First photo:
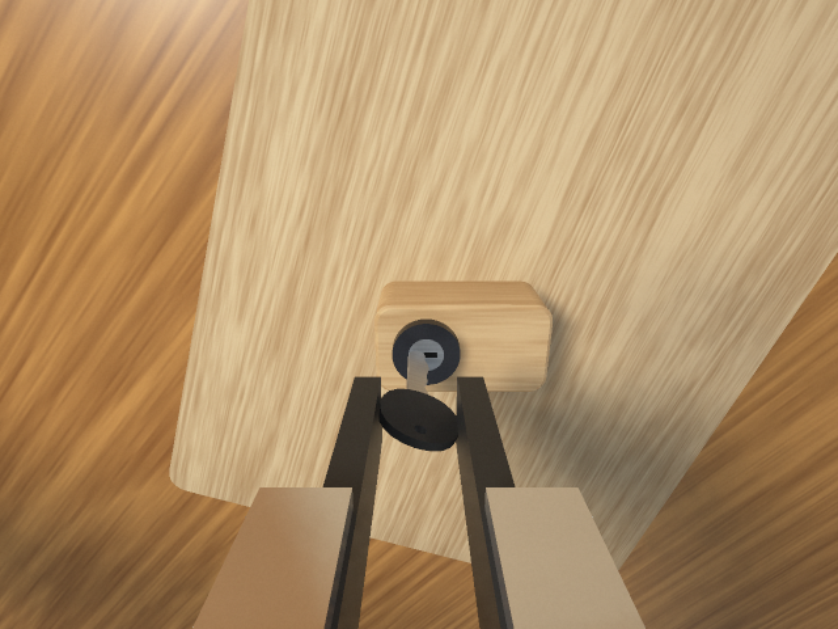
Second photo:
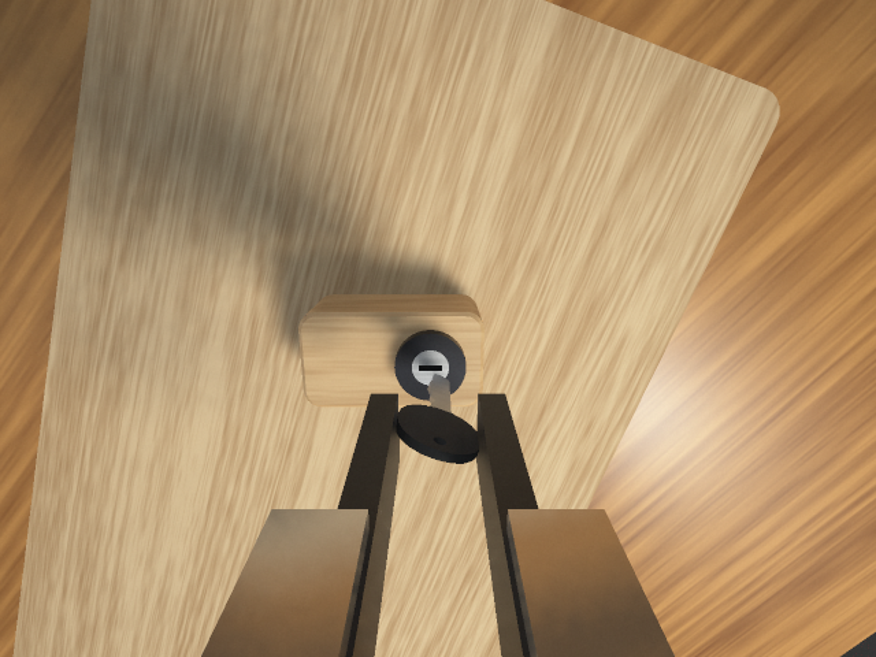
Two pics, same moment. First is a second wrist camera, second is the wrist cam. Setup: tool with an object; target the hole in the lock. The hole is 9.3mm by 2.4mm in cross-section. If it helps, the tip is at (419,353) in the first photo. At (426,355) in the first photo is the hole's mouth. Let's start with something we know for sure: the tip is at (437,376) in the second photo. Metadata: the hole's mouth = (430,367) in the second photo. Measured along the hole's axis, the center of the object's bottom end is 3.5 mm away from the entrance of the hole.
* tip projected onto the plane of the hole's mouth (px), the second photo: (437,373)
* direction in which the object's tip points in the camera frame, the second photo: [0.00, -0.28, 0.96]

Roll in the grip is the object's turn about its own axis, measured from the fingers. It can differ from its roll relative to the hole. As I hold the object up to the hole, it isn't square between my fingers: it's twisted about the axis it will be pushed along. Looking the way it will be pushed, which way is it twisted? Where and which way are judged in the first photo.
Clockwise

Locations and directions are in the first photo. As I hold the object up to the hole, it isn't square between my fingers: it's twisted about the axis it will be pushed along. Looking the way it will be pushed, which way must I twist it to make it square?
Counterclockwise
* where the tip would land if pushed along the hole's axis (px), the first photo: (419,350)

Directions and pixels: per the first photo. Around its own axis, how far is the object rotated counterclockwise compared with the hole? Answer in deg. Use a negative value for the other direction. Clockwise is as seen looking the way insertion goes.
-19.2

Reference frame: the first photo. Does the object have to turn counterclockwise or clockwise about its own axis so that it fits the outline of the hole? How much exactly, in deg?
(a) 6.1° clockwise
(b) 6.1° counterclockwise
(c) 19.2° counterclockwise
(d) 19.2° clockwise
c
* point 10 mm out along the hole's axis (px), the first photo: (426,366)
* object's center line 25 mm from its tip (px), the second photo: (437,403)
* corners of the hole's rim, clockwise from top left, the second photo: (418,365), (441,365), (441,370), (418,370)
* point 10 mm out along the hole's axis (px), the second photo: (430,377)
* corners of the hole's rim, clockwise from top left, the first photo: (415,352), (437,352), (437,357), (415,357)
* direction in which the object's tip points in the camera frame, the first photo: [0.00, -0.37, 0.93]

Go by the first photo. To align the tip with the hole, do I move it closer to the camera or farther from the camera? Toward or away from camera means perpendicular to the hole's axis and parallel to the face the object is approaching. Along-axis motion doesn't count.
farther
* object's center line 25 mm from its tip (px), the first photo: (419,385)

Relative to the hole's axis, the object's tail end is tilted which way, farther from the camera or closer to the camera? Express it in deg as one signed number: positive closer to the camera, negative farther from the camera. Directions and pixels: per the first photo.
-0.3
